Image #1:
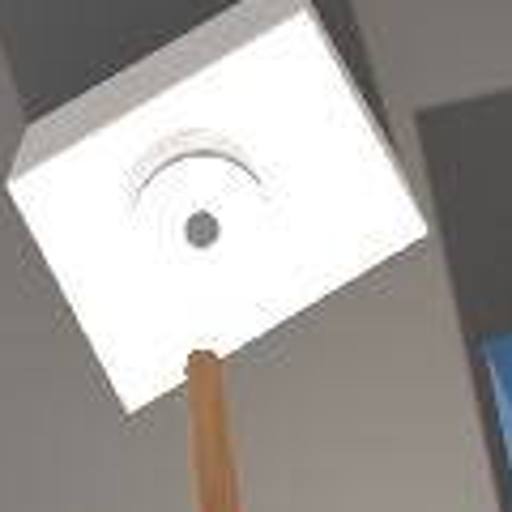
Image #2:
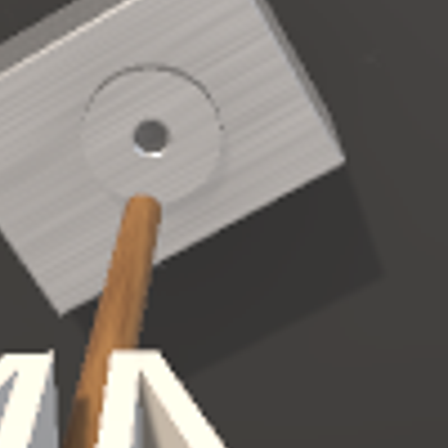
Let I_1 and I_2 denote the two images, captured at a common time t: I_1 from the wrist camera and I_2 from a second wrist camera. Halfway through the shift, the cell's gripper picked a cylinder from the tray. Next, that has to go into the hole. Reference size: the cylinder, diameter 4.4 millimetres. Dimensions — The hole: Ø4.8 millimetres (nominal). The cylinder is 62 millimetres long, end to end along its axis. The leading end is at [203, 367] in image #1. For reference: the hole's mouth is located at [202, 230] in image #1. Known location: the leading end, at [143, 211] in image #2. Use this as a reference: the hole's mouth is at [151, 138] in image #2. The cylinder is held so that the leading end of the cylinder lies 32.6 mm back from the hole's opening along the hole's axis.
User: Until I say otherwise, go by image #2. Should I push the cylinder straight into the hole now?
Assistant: No. Tilt the cylinder's tail end 2.9° right, pivoting on its leading end. Move the cylinder 2 mm farther from the camera. Then guide it straight in.
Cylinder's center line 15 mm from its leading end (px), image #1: [211, 445]
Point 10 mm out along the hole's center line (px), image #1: [202, 262]
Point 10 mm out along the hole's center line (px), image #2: [149, 161]
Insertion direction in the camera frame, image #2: [-0.03, -0.41, 0.91]
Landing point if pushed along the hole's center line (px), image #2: [150, 126]
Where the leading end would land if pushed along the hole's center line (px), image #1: [202, 243]
